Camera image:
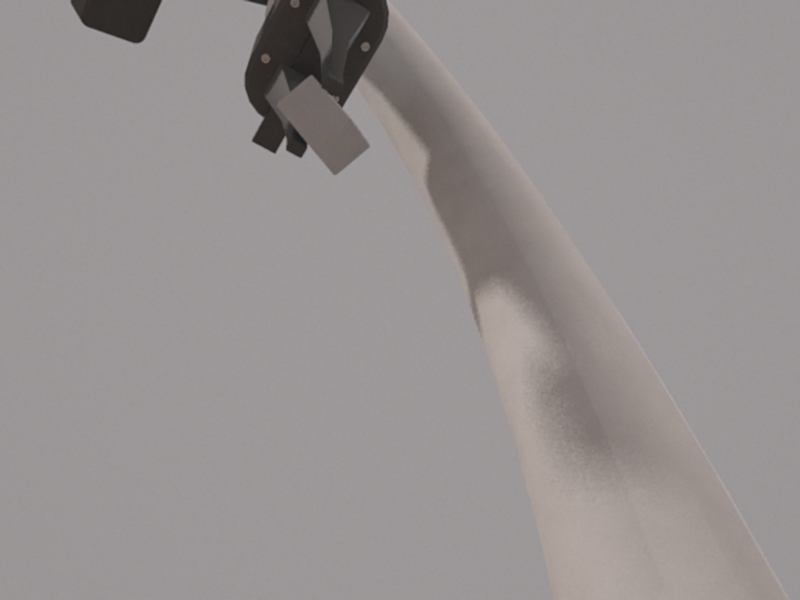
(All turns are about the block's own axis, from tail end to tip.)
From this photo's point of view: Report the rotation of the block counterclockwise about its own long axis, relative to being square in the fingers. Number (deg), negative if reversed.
-26
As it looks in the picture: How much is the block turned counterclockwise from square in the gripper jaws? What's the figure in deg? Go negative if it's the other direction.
-26
